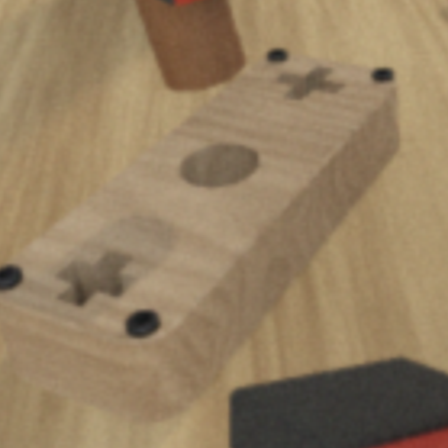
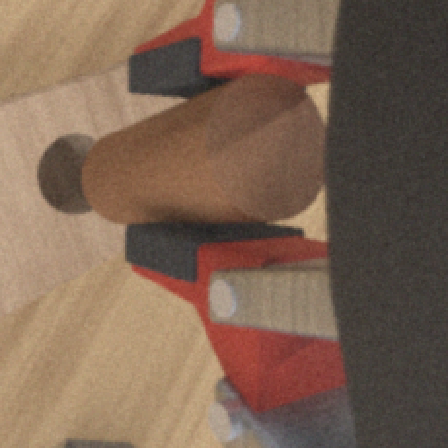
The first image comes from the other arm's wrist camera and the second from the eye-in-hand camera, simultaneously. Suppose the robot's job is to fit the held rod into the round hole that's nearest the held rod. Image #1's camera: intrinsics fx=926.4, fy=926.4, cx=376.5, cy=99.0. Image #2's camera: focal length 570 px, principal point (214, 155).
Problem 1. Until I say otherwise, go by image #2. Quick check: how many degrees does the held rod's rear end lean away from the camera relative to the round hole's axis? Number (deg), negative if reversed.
-7.3

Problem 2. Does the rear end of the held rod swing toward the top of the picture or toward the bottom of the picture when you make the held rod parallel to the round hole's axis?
Down

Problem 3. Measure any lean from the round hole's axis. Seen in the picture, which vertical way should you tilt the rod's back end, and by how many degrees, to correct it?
Down, 6.1°
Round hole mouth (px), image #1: (219, 164)
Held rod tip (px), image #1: (205, 71)
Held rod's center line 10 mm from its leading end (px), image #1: (193, 34)
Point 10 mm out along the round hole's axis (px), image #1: (214, 131)
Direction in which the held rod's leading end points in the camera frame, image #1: [0.20, 0.86, 0.47]
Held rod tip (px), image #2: (127, 177)
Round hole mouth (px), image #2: (77, 174)
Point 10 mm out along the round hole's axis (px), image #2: (94, 175)
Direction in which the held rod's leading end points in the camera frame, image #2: [-0.50, 0.11, 0.86]
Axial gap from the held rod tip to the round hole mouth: 26.9 mm
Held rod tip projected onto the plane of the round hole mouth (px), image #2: (77, 174)
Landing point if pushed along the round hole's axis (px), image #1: (219, 164)
